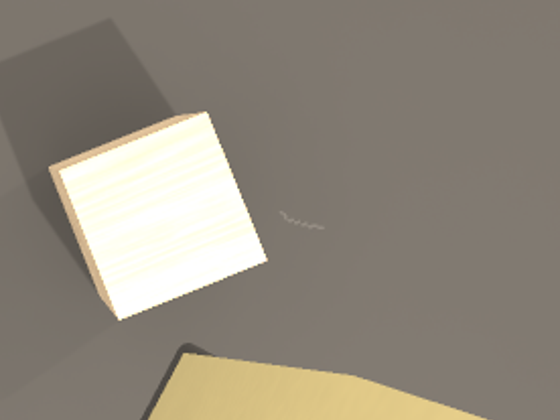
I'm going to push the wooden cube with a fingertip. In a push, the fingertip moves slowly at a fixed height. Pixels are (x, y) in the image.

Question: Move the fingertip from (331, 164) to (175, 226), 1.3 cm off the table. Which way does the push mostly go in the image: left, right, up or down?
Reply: left

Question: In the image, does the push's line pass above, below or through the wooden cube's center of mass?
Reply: Below it

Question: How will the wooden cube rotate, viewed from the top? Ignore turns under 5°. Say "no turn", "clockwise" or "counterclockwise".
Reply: clockwise
